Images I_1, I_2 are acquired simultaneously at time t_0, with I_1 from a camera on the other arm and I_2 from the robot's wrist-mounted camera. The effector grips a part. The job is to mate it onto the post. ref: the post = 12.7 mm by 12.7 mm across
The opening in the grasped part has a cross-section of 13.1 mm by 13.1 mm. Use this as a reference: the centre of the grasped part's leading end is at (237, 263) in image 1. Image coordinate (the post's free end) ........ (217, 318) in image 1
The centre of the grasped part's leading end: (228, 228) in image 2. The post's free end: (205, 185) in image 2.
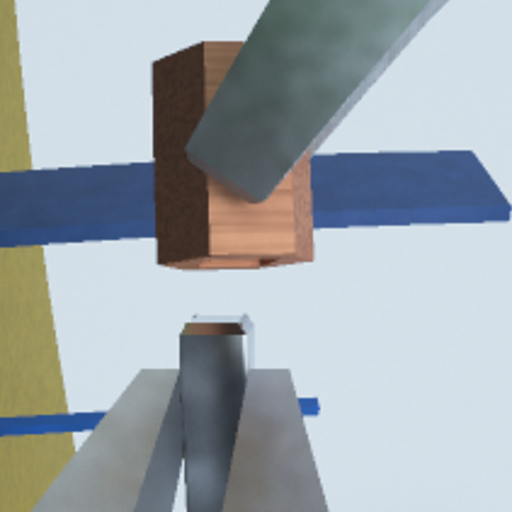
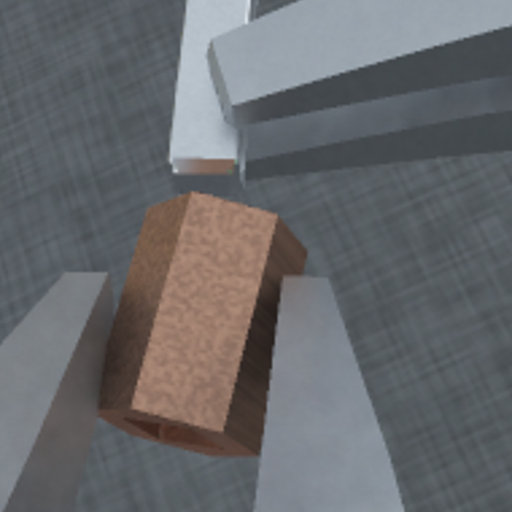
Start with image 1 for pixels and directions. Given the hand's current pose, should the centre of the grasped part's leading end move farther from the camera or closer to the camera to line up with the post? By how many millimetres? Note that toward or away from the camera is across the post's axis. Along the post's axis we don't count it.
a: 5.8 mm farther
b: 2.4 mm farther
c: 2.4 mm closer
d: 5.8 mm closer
a
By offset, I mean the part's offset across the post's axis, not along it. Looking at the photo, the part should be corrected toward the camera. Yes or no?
No
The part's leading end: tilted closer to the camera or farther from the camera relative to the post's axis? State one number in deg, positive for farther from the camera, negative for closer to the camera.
-11
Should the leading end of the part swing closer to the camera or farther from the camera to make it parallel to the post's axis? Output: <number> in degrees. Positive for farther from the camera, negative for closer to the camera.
11
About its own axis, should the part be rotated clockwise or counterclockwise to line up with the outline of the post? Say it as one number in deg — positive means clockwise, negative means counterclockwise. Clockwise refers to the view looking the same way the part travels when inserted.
19
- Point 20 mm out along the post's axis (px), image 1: (215, 210)
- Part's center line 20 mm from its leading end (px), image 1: (232, 152)
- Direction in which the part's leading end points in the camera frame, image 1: [0.05, 1.00, 0.01]
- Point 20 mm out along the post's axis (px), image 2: (197, 287)
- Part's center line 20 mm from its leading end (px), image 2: (198, 336)
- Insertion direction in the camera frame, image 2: [0.02, -0.92, 0.40]
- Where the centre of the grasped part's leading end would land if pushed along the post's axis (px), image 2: (232, 173)
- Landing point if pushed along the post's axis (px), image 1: (238, 323)
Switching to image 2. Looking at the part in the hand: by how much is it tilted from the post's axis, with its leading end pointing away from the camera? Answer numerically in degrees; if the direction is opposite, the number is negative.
-4
